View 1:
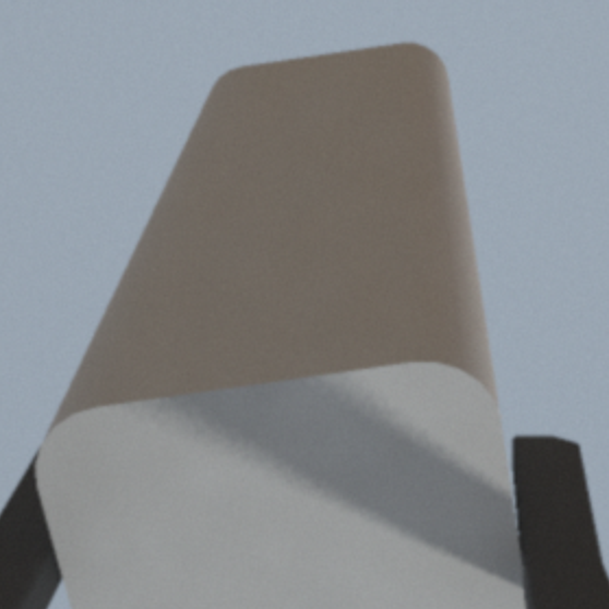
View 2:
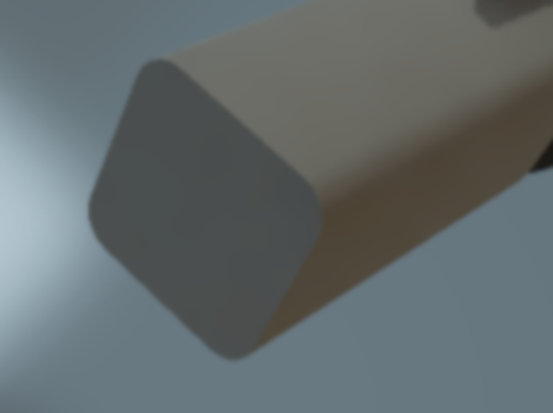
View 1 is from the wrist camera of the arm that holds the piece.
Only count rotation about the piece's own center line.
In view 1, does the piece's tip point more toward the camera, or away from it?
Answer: Away
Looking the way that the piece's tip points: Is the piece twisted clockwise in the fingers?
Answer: No
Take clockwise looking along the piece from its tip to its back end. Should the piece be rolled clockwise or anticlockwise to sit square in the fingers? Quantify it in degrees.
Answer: Anticlockwise, 8 deg
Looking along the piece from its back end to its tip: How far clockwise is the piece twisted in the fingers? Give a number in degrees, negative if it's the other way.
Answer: -8
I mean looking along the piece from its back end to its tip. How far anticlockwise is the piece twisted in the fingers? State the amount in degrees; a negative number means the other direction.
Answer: 8
